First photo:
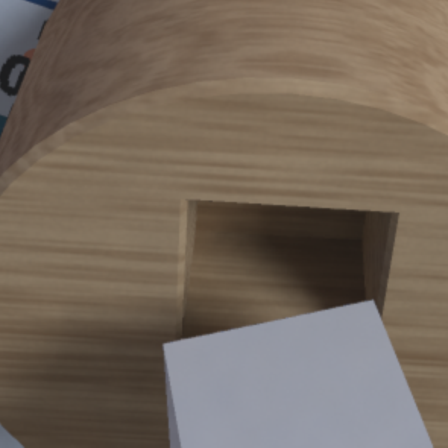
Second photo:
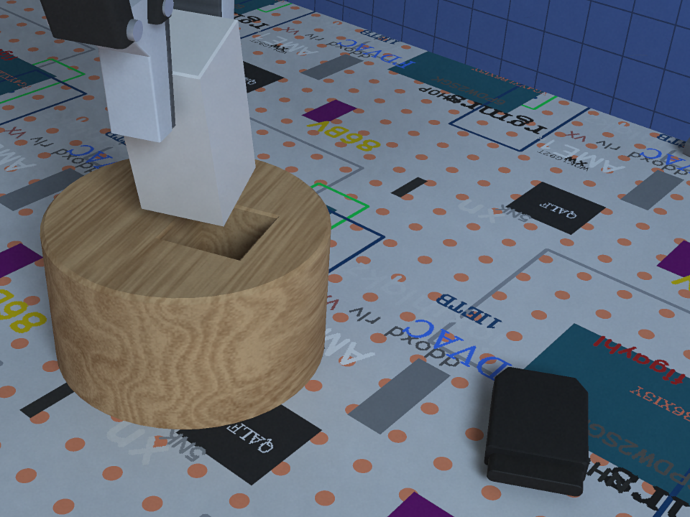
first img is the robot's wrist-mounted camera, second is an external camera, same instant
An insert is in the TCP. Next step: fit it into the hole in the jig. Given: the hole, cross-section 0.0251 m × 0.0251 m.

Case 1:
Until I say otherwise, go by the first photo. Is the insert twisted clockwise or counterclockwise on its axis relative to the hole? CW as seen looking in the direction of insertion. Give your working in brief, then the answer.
Across its tip, its midline runs from [172, 412] to [363, 369]
Matched to the hole, that would run from [172, 407] to [362, 373]
So it's rolled about 4° counterclockwise
=> Counterclockwise
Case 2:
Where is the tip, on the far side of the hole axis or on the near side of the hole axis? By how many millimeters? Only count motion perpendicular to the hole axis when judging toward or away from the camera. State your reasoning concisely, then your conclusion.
The first photo: tip at [269, 390], hole at [282, 284]
The second photo: tip at [199, 188], hole at [219, 226]
Let g be the gap along the axis, d the offset away from the first photo's camera, and s the offset to the right in the first photo
s ≈ -1.1 mm
In the first photo it looks 12.0 mm out along the axis: 0.74 g + 0.67 d = 12.0
In the second photo it looks -5.3 mm across the axis (right is positive): -0.91 d - 0.42 s = -5.3
Solving: g = 10.5 mm, d = 6.3 mm
=> Far side, 6.3 mm
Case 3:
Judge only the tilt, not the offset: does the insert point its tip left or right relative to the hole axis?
Left
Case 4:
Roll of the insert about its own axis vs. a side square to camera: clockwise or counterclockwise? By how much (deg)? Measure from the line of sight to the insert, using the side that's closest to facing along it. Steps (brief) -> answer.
Across its tip, its midline runs from [172, 412] to [363, 369]
Square to the camera, that would run from [174, 423] to [362, 358]
So it's rolled about 10° clockwise
=> Clockwise, 10 degrees
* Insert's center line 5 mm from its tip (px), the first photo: [279, 426]
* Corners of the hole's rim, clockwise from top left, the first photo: [186, 204], [392, 216], [369, 357], [180, 346]
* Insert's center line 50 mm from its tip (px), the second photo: [173, 45]
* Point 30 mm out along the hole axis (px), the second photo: [217, 133]
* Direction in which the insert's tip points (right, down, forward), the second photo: [0.02, 0.67, 0.75]
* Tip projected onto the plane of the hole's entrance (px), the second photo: [200, 220]
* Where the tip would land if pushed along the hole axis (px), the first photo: [272, 319]
